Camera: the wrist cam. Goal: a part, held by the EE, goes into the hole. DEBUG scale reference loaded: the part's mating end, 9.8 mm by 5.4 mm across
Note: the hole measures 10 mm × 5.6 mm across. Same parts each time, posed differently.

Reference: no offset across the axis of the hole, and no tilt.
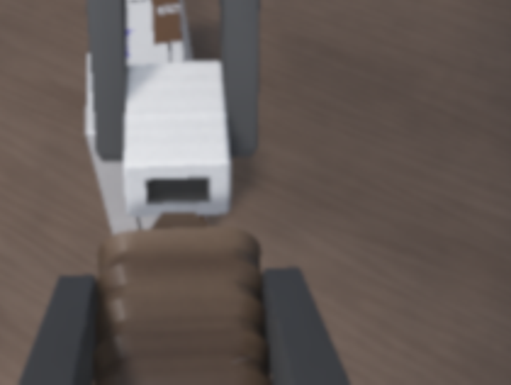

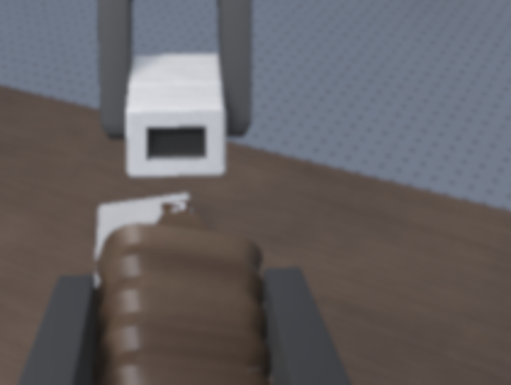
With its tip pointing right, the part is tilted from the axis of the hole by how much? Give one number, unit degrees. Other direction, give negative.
-1
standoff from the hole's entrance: 16.9 mm

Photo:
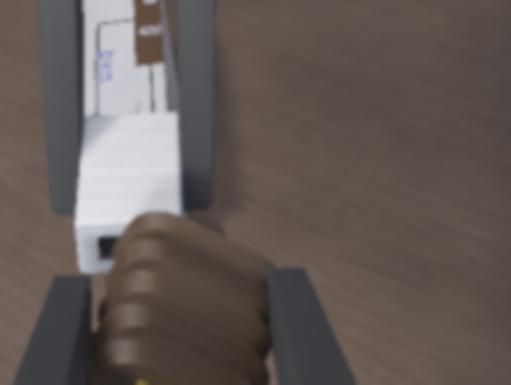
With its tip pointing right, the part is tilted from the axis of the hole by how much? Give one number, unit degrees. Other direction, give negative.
10
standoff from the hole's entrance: 0.7 mm

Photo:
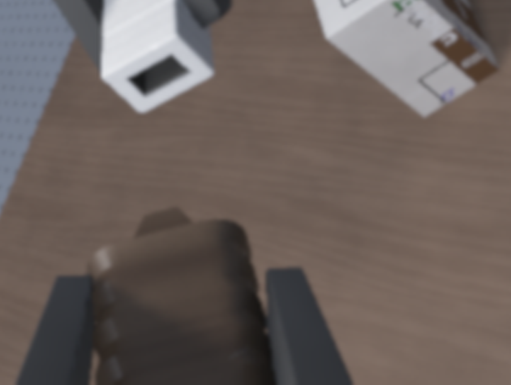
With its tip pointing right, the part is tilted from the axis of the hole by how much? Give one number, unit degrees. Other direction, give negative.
-6
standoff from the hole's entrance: 30.0 mm

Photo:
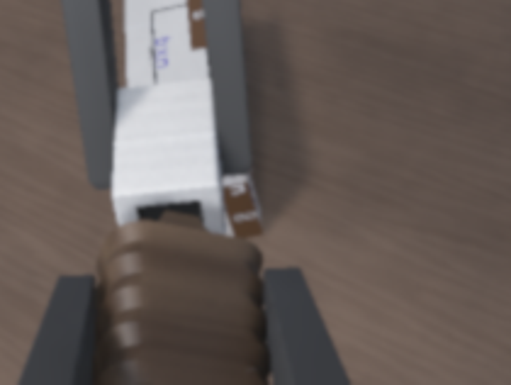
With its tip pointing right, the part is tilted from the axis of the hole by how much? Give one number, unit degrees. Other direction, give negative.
1
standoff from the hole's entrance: 1.3 mm

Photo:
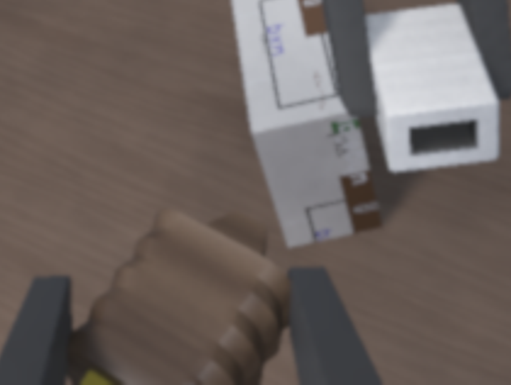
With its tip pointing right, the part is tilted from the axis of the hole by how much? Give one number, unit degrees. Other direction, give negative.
35
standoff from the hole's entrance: 3.0 mm

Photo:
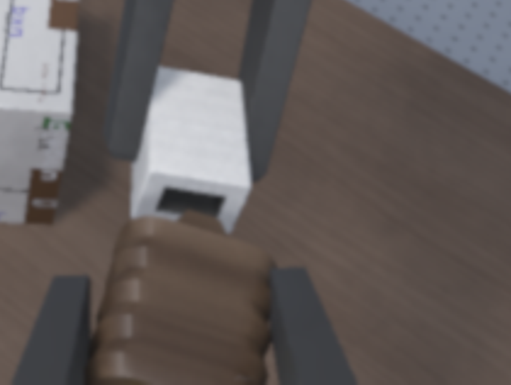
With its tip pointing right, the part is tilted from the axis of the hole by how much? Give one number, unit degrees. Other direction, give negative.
10
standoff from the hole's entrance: 3.3 mm

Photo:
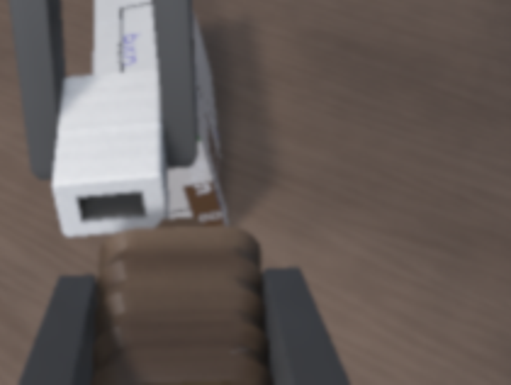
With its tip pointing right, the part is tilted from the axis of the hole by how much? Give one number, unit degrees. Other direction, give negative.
1
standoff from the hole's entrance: 0.3 mm
